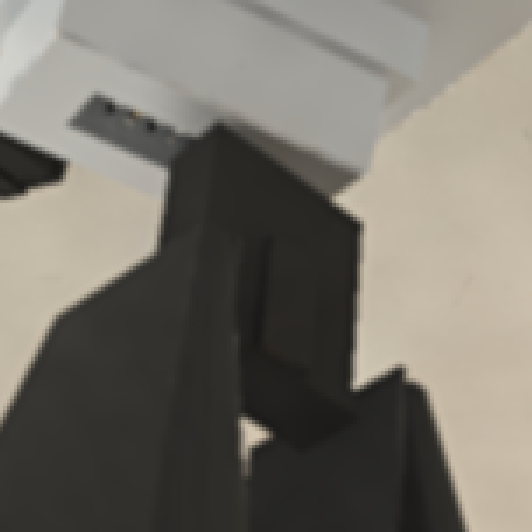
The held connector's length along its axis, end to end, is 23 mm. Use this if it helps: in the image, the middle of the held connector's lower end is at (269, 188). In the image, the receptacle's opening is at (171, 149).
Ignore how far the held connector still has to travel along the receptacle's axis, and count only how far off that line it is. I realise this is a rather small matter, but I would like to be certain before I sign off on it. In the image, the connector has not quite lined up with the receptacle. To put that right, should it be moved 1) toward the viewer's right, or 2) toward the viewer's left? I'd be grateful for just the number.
2
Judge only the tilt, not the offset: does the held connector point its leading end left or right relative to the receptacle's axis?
left
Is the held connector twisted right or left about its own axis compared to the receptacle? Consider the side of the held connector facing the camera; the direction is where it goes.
right
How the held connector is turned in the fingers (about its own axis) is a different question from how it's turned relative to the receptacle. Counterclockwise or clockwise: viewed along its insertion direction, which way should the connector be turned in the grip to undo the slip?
It should be turned clockwise in the grip.
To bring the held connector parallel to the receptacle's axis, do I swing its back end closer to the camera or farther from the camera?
farther
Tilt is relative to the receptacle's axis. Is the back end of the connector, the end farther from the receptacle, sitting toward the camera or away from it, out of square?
Toward the camera
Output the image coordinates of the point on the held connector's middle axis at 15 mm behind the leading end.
(255, 312)
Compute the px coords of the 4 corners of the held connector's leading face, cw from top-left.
(171, 156), (219, 116), (363, 219), (315, 254)
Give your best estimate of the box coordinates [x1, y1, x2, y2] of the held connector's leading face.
[171, 116, 363, 254]
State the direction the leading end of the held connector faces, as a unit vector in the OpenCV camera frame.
[0.00, -0.75, 0.66]
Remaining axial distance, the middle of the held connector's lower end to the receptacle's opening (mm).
1.7 mm
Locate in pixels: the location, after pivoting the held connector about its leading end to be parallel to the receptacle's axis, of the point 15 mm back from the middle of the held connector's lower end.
(233, 337)
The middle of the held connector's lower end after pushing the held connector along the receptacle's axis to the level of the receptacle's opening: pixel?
(273, 172)
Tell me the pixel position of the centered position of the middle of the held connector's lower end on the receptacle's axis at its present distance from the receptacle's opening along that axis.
(167, 165)
